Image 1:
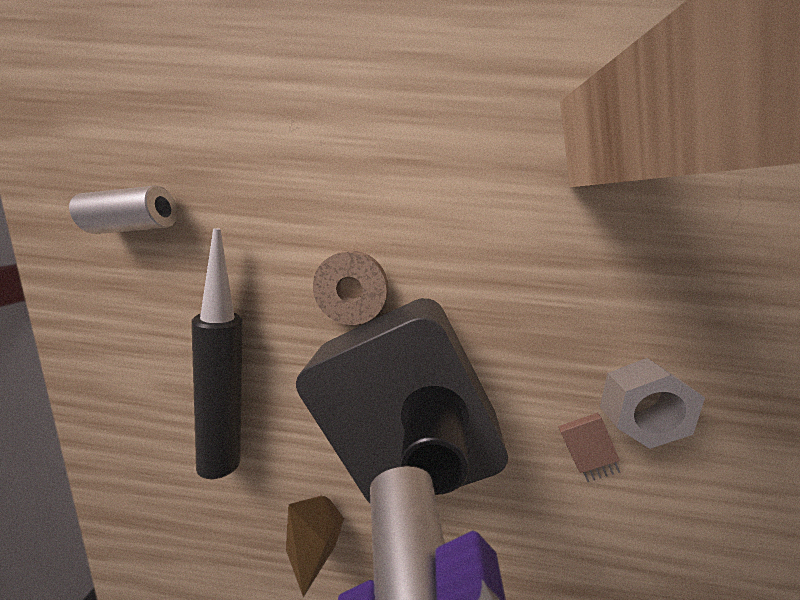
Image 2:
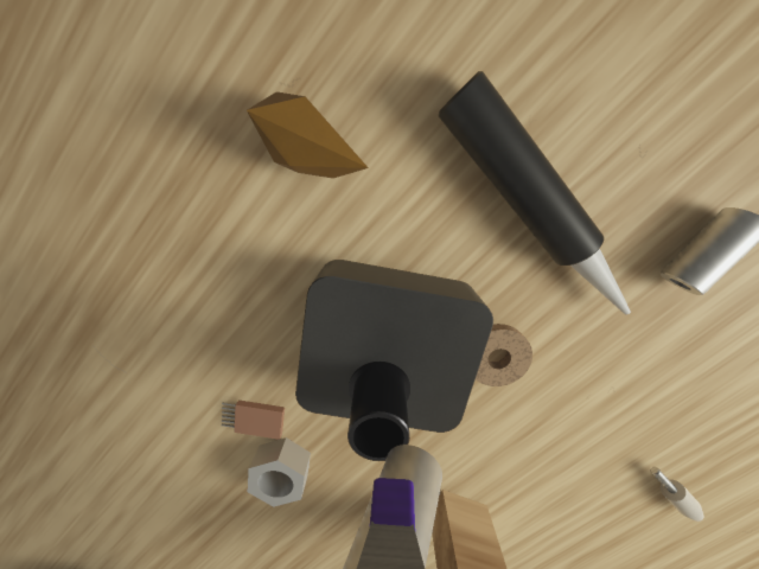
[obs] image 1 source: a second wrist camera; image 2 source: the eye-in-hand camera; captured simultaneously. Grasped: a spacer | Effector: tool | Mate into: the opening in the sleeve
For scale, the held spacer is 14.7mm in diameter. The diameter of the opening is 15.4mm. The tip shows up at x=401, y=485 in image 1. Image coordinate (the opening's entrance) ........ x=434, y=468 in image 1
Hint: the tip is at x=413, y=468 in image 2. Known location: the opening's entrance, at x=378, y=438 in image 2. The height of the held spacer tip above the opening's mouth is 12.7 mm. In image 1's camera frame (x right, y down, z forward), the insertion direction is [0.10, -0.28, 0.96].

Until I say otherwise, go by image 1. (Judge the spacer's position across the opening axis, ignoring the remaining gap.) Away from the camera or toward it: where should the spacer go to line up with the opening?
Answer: Away from it

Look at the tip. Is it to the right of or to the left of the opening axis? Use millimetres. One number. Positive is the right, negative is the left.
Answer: -8.1

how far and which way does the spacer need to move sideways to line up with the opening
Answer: 8.1 mm right

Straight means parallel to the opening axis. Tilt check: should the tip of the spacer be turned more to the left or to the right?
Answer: right

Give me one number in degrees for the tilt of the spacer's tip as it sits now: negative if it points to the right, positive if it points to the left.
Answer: +13°

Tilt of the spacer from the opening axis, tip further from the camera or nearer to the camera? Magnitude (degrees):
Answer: nearer, 15°

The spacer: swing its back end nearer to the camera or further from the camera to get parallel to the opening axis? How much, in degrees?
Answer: nearer, 15°
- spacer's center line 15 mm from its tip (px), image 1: x=410, y=559
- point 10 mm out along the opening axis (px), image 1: x=434, y=498
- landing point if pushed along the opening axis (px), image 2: x=410, y=431
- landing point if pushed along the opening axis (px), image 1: x=405, y=448
